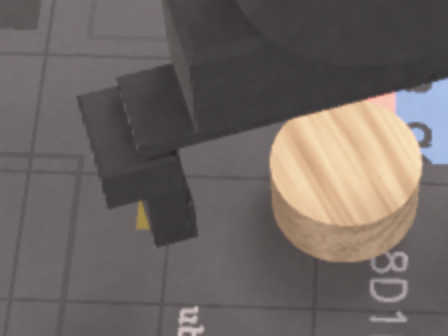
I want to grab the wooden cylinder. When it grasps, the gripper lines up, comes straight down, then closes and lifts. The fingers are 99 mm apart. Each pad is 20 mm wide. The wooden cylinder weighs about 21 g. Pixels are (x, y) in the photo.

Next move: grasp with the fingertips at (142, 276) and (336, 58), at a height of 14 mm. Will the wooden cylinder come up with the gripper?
No
